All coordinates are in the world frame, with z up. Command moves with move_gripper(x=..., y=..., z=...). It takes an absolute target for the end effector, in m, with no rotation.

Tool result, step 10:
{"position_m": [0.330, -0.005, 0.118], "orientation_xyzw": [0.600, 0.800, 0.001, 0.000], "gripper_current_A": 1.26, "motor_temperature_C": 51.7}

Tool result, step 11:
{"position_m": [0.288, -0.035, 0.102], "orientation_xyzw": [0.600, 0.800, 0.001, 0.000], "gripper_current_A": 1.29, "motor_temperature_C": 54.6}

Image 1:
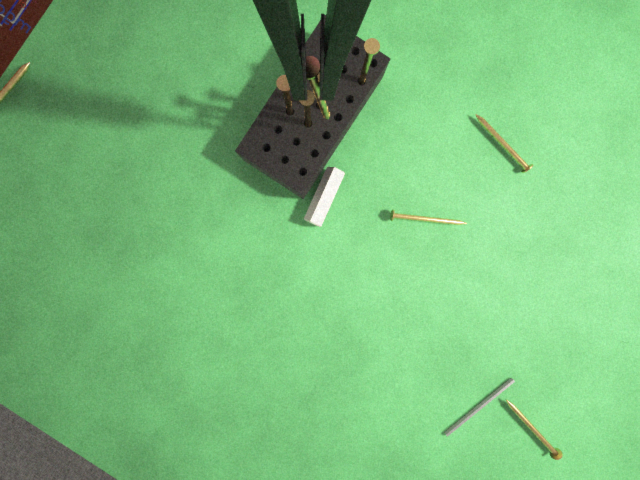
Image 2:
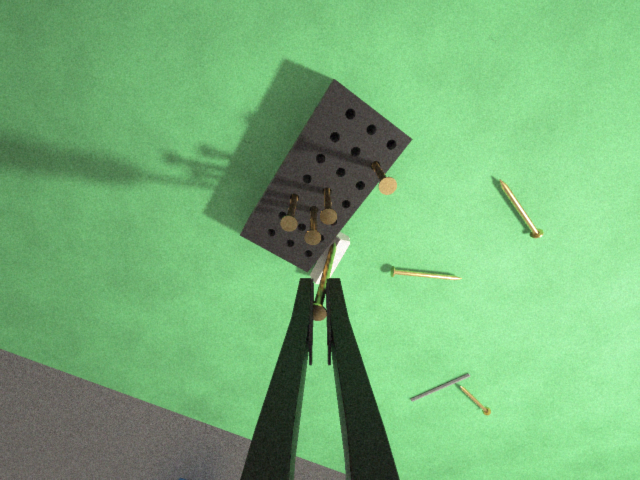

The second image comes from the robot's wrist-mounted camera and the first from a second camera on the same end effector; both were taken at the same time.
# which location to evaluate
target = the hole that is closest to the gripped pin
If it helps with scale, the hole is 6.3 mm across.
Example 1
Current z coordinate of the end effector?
0.102
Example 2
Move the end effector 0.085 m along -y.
move_gripper(x=0.288, y=-0.120, z=0.102)
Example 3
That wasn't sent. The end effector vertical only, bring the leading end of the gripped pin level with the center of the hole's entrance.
move_gripper(x=0.288, y=-0.035, z=0.071)
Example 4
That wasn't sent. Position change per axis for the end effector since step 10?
[-0.042, -0.030, -0.016]
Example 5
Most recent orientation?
[0.600, 0.800, 0.001, 0.000]
